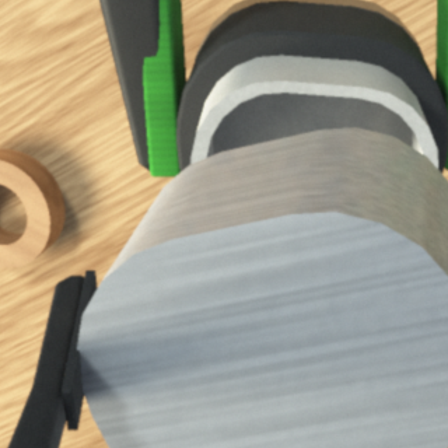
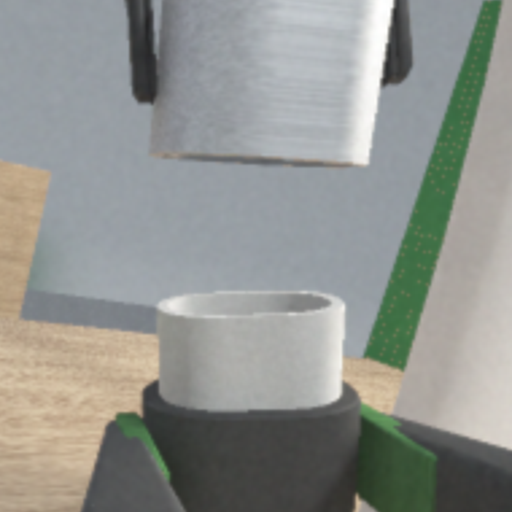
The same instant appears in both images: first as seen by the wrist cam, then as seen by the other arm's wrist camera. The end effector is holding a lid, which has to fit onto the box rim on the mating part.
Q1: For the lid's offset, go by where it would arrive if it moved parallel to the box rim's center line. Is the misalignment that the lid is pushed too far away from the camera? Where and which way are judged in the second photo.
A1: Yes
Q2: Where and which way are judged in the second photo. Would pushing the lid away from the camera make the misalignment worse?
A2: Yes
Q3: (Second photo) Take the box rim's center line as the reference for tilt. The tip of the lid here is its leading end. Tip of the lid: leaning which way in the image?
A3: Left
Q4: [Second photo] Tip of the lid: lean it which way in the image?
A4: Right
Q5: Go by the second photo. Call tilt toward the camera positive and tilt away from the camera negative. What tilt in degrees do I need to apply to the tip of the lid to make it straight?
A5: -3°
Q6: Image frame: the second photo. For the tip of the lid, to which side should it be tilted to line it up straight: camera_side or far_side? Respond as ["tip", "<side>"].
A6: ["tip", "far_side"]
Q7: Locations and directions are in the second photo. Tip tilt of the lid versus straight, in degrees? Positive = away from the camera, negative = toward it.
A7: -3°
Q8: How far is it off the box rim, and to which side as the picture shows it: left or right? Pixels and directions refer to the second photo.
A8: 1.0 mm to the right
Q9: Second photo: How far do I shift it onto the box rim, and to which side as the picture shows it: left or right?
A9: 1.0 mm to the left
